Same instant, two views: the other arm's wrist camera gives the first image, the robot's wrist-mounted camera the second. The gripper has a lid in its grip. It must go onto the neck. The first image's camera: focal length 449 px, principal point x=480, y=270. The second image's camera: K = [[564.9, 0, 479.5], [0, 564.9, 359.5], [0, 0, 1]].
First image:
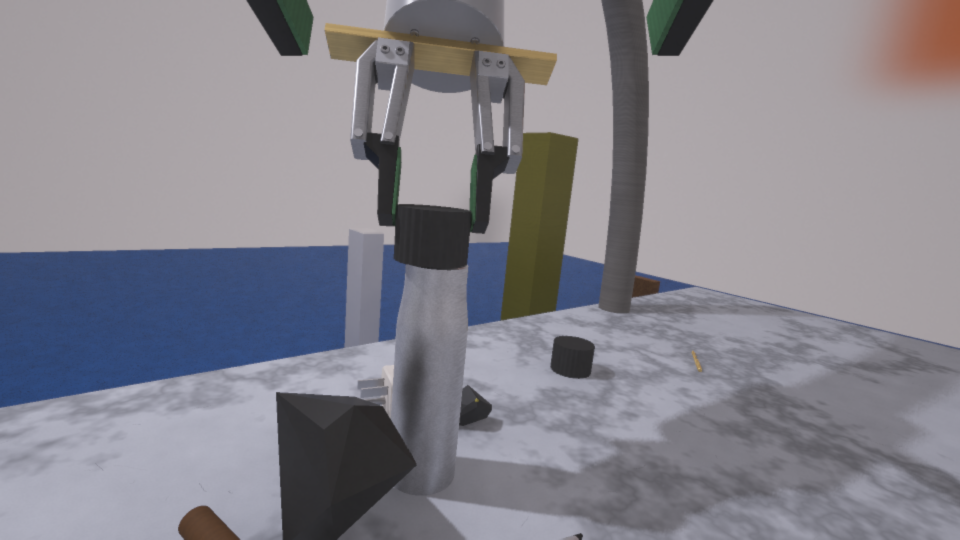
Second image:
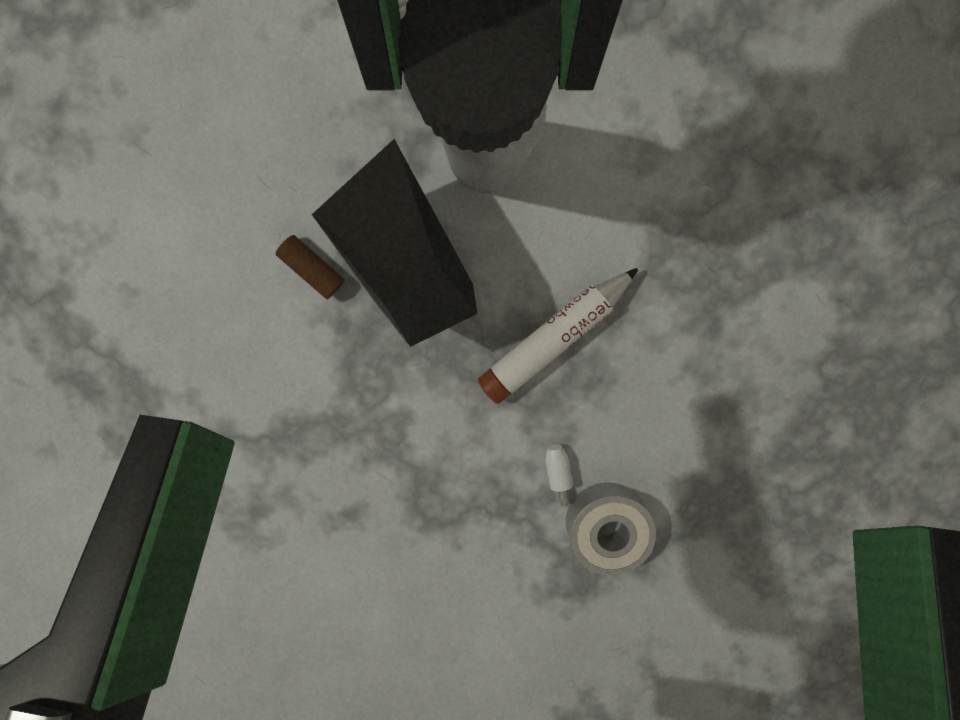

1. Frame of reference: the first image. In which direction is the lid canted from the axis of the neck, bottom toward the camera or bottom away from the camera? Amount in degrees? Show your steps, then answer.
If it were straight, the lid would be seen about 79° from end-on
It's seen about 79° from end-on
Its top leans 79 - 79 = 0°
Answer: 0 degrees

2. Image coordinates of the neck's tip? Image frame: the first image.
x=437, y=262

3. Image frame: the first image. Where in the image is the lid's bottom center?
x=430, y=260

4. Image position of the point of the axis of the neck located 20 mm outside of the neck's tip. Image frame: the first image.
x=440, y=224

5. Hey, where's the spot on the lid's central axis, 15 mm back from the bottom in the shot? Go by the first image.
x=432, y=231

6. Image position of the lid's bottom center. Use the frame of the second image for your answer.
x=480, y=80

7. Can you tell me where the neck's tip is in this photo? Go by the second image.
x=492, y=81

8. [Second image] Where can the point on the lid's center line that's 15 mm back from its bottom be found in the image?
x=480, y=63

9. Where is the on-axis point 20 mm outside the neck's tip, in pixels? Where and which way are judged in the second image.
x=494, y=57

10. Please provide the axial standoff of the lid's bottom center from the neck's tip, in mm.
0.7 mm

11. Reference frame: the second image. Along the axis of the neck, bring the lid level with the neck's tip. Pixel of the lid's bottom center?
x=480, y=81

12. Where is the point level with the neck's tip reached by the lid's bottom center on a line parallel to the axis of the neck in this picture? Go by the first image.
x=430, y=261
